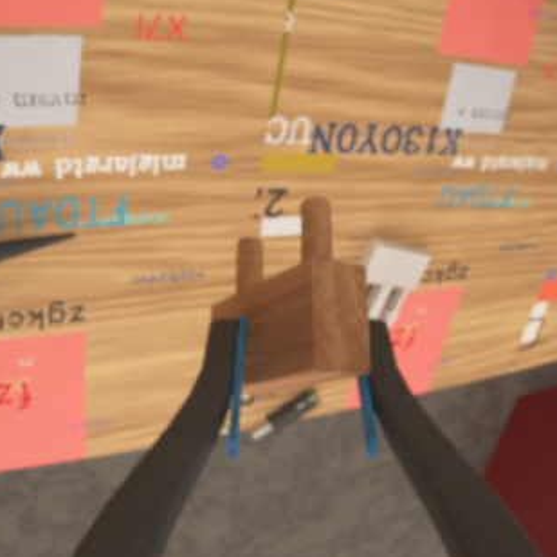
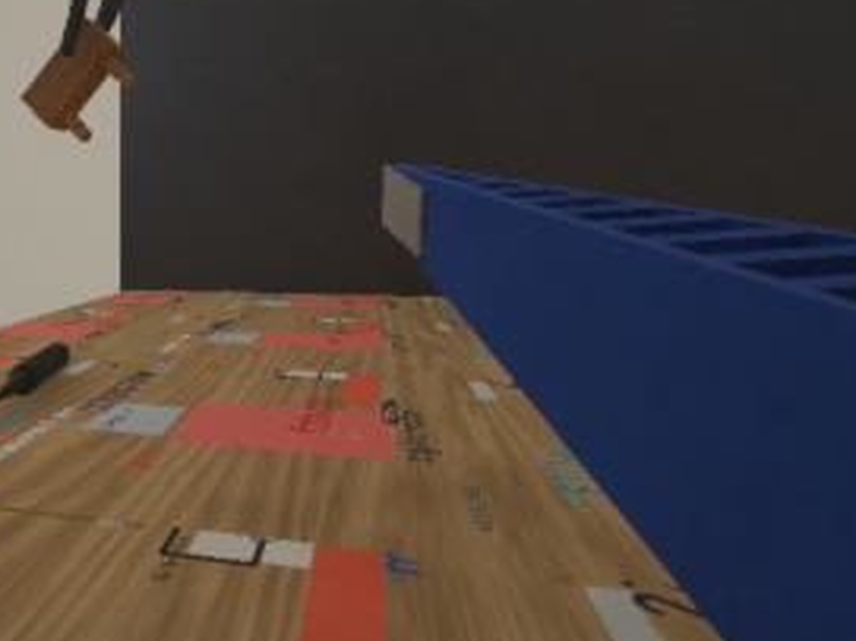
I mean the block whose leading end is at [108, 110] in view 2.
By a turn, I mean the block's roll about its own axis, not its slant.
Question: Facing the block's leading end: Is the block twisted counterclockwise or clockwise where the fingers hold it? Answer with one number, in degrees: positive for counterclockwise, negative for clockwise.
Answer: 30

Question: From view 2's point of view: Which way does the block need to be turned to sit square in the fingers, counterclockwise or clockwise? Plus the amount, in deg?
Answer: Clockwise, 30°

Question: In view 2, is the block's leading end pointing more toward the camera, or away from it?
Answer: Toward
